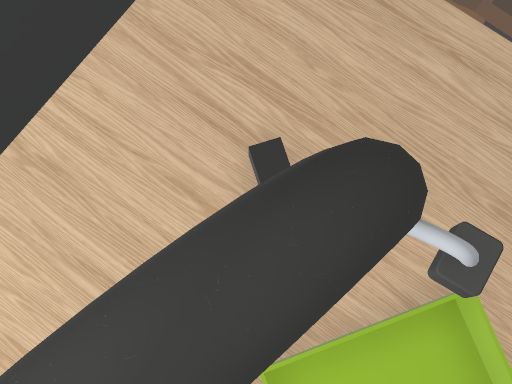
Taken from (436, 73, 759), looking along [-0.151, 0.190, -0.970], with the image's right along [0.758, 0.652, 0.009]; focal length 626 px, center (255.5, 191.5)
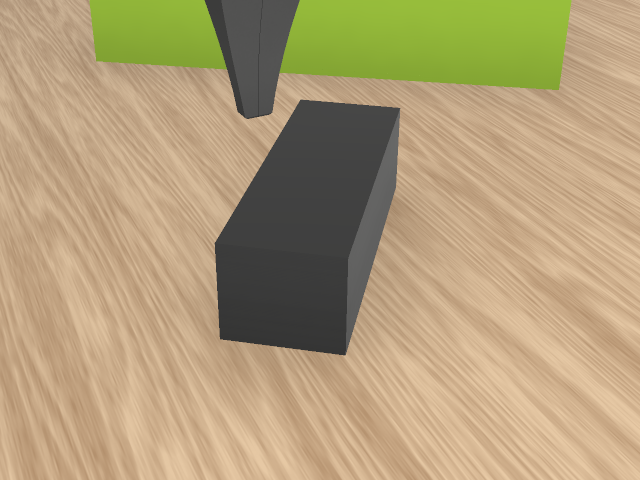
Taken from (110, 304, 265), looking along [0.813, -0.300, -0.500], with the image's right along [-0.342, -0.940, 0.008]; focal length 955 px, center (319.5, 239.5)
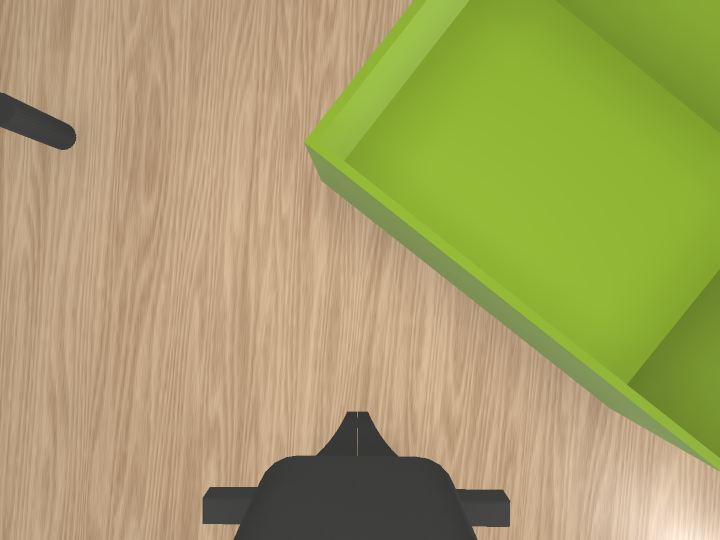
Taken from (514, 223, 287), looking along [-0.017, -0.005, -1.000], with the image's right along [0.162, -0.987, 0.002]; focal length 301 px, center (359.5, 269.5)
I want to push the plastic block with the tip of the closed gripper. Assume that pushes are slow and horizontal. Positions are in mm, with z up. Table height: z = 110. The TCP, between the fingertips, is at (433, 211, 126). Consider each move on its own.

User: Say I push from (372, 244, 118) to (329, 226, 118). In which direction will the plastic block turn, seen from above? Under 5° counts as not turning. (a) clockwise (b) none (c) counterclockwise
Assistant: c

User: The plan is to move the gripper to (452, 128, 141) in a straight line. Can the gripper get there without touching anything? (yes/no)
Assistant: yes

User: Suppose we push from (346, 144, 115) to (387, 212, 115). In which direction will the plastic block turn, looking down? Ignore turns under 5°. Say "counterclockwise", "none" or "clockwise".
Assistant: counterclockwise

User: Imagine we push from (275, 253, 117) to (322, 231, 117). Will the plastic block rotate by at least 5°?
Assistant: No

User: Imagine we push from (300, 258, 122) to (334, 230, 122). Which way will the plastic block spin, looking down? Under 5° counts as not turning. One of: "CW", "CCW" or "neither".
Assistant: neither

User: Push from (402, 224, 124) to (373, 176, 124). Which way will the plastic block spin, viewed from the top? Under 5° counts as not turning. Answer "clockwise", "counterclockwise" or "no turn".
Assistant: clockwise

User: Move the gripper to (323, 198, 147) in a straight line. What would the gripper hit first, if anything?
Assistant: The plastic block

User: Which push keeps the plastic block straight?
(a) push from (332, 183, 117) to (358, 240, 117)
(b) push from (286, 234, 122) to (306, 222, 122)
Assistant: (b)

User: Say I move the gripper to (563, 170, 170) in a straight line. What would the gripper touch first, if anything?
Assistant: The tray

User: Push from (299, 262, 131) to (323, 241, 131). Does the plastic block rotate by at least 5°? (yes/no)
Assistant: no

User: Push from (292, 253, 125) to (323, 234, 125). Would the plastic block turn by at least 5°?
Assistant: No.

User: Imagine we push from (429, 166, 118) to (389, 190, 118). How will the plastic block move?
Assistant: It slides along with almost no turn.

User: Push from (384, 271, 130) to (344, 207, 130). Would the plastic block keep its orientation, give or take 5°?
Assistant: No.

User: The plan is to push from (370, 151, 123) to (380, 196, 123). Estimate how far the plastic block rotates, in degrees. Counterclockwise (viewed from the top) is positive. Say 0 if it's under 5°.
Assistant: 22

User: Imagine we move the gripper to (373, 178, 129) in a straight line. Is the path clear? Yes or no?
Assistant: No

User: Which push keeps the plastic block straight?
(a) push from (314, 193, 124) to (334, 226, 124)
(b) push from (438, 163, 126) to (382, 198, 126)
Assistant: (b)
